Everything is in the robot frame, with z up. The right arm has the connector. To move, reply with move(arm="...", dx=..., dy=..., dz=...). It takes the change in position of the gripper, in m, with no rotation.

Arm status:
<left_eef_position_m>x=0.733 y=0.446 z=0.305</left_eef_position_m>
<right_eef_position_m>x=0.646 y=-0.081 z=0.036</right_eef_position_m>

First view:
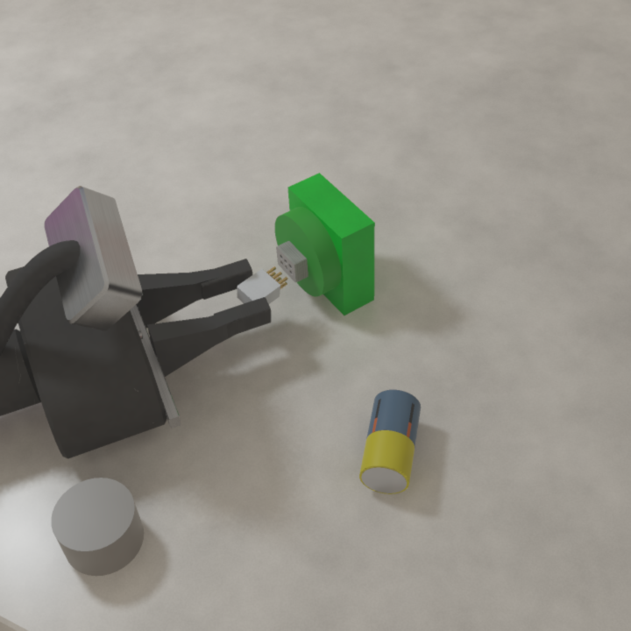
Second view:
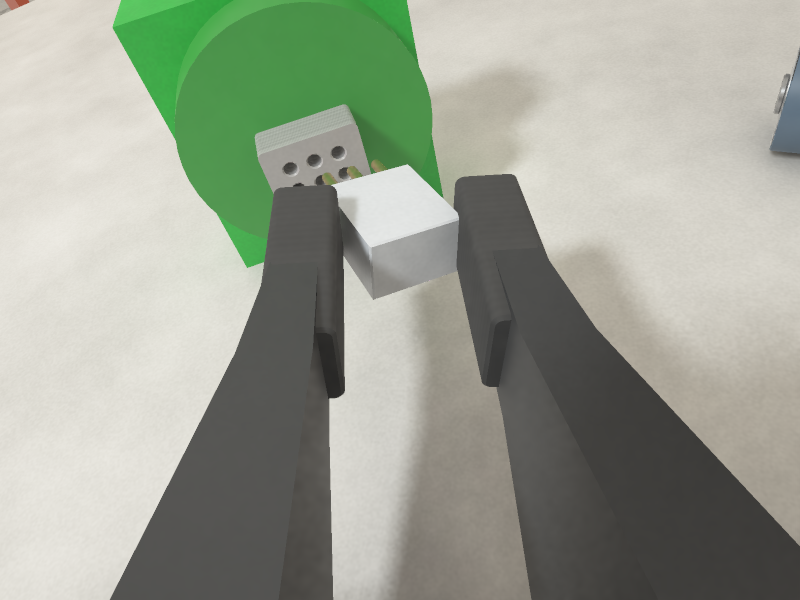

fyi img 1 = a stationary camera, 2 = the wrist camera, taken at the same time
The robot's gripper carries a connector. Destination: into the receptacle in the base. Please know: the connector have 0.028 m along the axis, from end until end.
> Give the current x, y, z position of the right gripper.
x=0.646 y=-0.081 z=0.036
